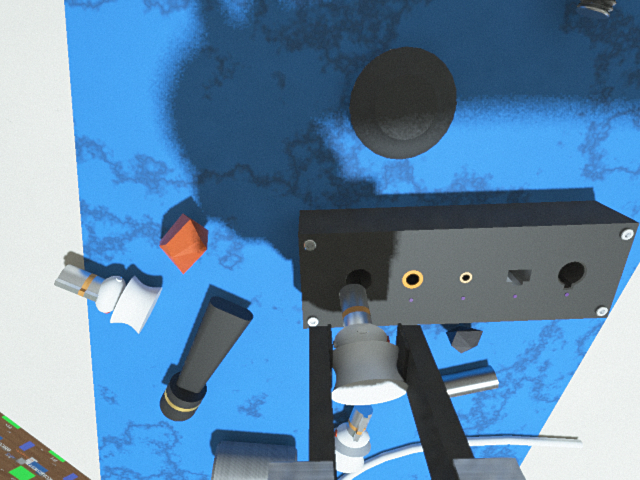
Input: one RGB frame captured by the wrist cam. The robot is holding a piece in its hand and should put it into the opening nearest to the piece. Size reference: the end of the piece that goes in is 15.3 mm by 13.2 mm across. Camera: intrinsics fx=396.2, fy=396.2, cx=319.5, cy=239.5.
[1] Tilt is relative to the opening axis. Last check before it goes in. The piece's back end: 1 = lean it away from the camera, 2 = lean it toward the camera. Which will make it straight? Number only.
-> 2

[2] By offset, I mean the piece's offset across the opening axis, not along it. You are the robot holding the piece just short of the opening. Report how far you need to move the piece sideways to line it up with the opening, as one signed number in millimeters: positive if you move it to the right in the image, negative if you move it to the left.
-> +5 mm

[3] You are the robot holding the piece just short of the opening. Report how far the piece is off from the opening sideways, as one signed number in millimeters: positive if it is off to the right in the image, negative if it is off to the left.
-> -5 mm

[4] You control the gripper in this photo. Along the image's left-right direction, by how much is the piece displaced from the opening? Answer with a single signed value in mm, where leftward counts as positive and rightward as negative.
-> +5 mm
